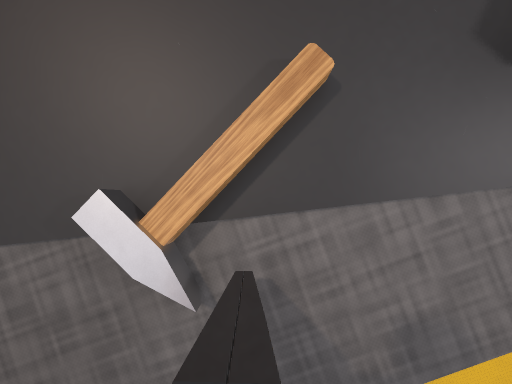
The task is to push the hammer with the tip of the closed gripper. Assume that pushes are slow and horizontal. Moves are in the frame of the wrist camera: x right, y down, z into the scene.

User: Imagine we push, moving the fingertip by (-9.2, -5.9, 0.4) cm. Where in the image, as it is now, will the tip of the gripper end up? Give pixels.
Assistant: (85, 169)

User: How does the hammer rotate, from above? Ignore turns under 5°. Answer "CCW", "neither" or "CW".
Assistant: neither

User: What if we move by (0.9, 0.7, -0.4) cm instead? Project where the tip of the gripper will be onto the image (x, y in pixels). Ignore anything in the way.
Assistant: (260, 288)
